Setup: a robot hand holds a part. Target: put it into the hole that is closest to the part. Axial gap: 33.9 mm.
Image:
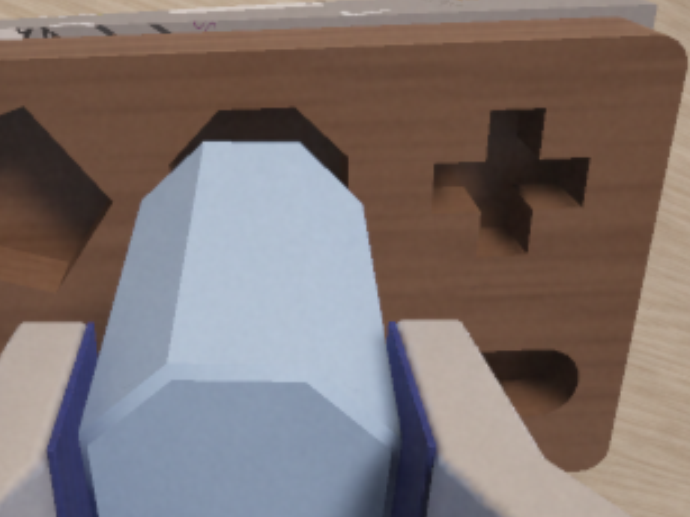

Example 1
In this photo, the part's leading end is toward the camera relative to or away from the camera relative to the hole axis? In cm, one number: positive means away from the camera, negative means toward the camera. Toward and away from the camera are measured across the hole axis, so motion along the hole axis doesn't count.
-0.57
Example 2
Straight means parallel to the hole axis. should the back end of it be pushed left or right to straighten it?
right
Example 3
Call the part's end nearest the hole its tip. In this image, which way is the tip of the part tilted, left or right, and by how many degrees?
Right, 2.5 degrees
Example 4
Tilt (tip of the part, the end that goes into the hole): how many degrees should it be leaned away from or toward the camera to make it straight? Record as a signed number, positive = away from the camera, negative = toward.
7.7°
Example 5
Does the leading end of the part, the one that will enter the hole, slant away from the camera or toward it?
toward
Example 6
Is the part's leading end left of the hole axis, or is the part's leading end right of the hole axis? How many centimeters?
Left, 0.18 cm
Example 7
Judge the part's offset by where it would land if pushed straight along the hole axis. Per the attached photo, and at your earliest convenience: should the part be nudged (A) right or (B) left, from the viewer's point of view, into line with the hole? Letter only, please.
A
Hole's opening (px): (260, 196)
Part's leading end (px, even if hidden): (252, 237)
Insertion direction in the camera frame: [-0.03, -0.47, 0.88]
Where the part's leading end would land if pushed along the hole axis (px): (250, 170)
